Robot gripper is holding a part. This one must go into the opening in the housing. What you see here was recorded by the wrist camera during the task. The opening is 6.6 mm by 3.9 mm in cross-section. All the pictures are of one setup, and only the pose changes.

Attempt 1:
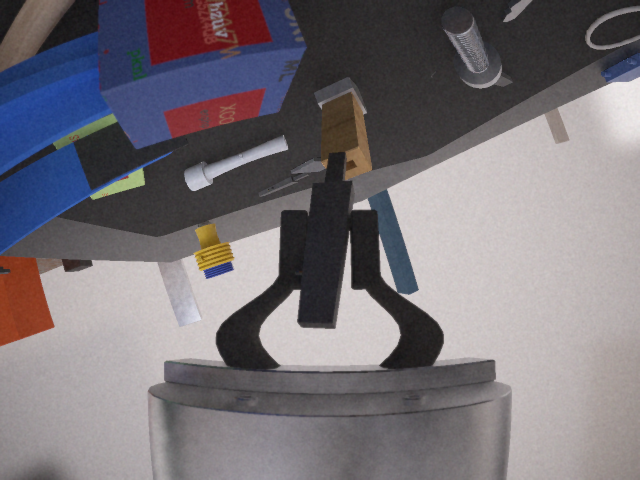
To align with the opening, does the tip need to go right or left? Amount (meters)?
0.003 m right
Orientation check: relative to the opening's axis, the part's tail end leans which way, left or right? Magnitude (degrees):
6° left
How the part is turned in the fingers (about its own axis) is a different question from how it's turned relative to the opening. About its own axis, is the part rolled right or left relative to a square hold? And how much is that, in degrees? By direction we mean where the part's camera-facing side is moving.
11° left

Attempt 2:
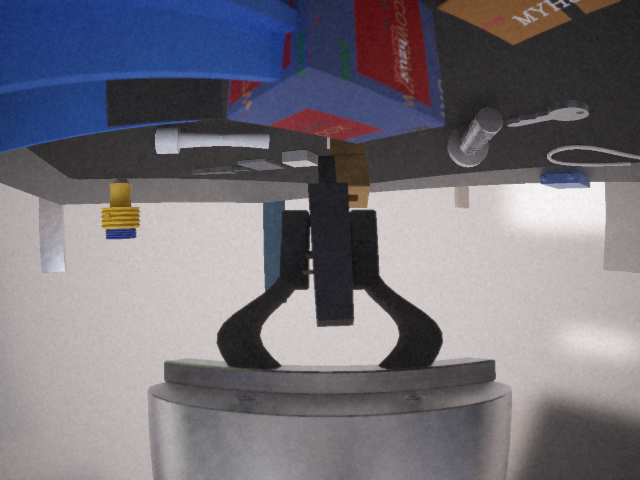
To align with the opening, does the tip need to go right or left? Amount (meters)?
0.008 m right
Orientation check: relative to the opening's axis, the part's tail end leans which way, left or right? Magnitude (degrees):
2° right
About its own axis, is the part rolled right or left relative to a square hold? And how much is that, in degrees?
0°

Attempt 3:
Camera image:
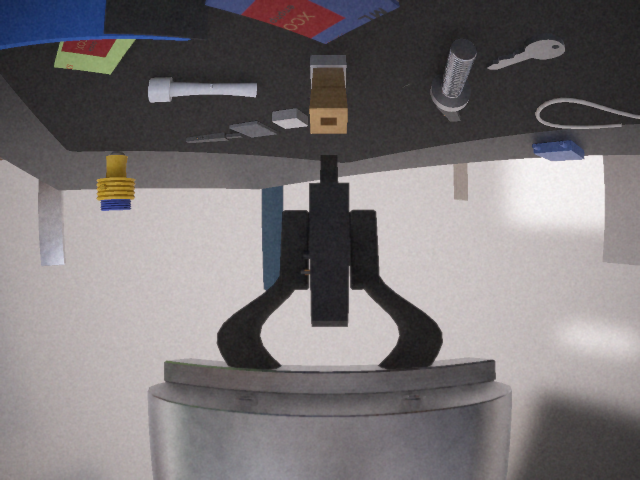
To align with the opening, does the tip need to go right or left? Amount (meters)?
0.000 m
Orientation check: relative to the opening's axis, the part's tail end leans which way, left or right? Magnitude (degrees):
0°
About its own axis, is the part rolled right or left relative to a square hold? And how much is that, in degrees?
0°

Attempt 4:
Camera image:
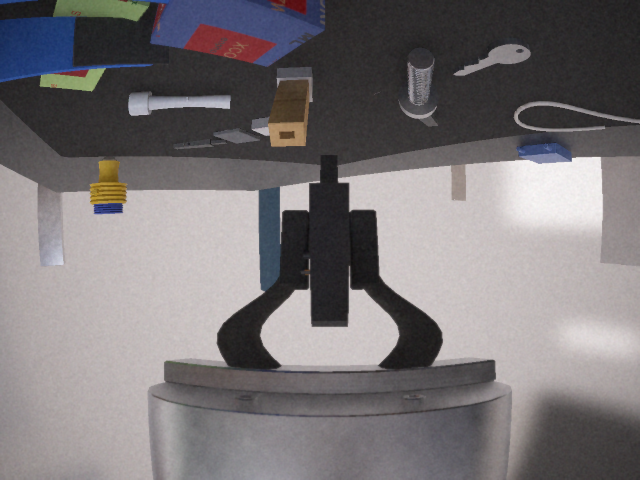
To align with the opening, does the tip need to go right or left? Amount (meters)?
0.017 m left
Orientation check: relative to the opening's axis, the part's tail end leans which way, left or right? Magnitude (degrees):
0°
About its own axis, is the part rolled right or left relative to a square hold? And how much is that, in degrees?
0°

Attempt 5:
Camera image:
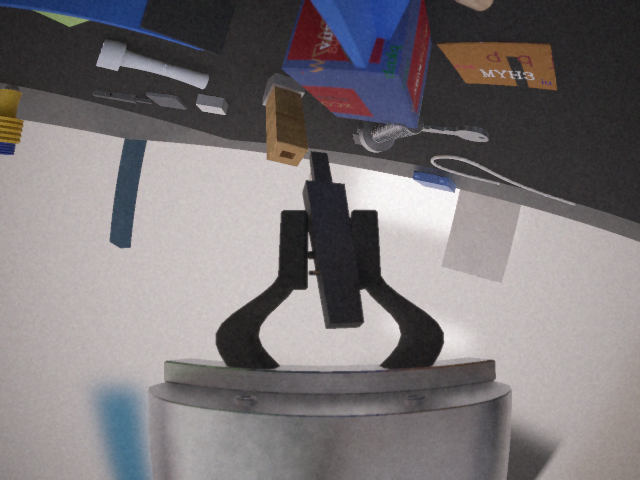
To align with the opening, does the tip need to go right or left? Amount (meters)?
0.012 m left
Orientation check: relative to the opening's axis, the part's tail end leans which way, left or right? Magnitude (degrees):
0°
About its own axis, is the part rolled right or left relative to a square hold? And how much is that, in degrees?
15° right

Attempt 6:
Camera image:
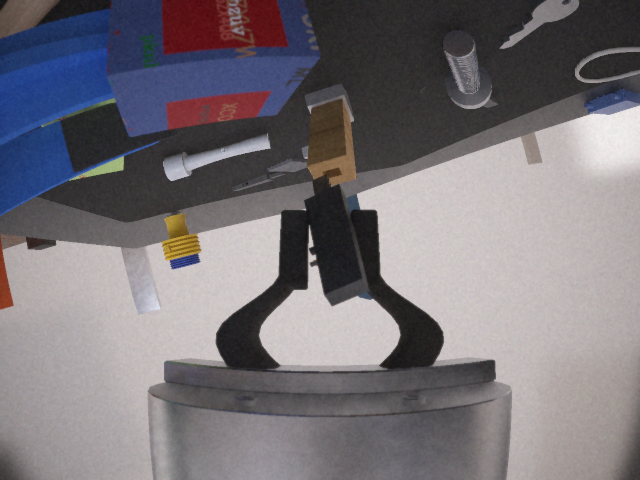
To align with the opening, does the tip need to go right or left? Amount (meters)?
0.004 m right
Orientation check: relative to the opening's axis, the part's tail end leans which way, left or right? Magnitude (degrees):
6° right
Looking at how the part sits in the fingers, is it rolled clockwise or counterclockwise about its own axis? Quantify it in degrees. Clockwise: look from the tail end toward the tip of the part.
25° counterclockwise

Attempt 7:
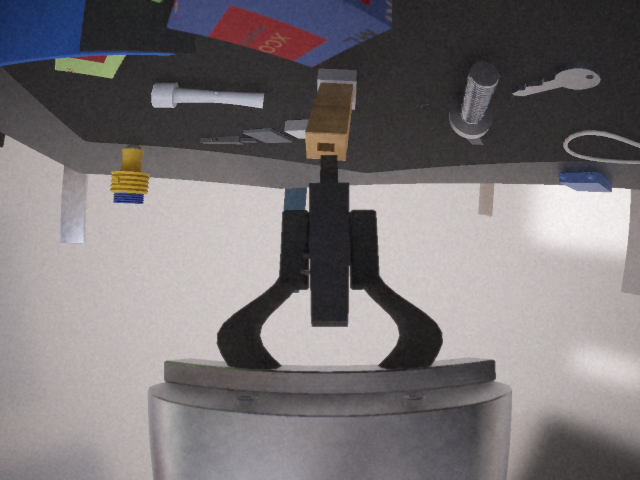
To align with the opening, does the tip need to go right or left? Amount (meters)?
0.002 m left
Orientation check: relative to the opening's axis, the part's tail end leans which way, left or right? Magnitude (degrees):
7° right
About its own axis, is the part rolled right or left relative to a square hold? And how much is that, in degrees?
0°

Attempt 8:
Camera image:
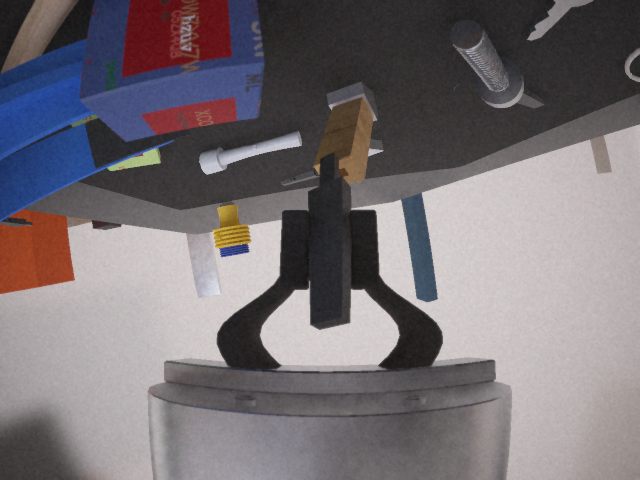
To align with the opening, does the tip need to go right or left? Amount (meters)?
0.005 m right
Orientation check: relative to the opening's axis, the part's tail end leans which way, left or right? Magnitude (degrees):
10° right
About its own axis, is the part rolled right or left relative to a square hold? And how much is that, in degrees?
31° left
